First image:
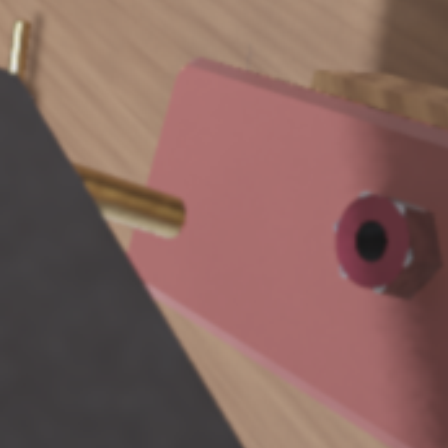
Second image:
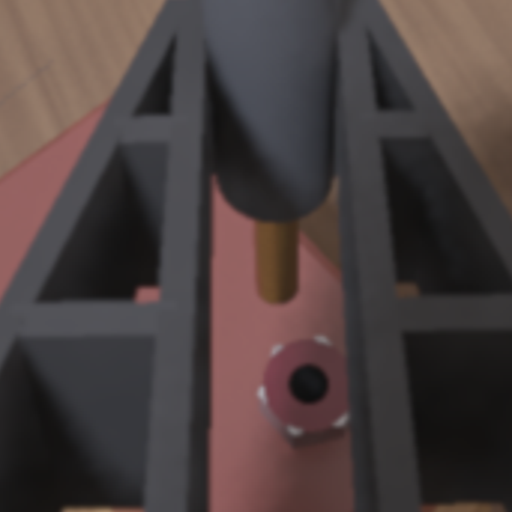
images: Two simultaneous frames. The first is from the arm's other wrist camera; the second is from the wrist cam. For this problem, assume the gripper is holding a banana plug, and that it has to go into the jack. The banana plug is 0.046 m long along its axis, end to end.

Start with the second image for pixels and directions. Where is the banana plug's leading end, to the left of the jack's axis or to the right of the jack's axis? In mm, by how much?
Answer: left, 3.1 mm

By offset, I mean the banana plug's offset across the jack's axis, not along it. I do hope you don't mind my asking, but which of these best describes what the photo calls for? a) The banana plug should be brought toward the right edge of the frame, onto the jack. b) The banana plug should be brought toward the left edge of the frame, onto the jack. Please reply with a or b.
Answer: a

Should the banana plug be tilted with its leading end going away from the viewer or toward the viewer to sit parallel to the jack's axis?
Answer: away

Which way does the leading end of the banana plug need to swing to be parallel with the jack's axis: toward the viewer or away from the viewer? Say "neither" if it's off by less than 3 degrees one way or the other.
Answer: away

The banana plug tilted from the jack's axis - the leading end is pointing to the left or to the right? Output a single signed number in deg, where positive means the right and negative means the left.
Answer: 1
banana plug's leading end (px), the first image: (177, 218)
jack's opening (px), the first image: (371, 241)
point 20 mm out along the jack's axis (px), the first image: (219, 206)
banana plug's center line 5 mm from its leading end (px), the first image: (134, 204)
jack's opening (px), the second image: (308, 384)
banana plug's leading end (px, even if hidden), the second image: (277, 289)
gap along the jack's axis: 22.7 mm
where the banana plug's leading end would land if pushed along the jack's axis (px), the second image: (278, 384)
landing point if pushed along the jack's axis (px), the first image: (350, 256)

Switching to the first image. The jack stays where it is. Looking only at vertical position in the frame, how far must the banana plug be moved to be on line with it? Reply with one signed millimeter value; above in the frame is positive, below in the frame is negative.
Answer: +2.0 mm

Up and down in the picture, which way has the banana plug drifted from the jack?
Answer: Down
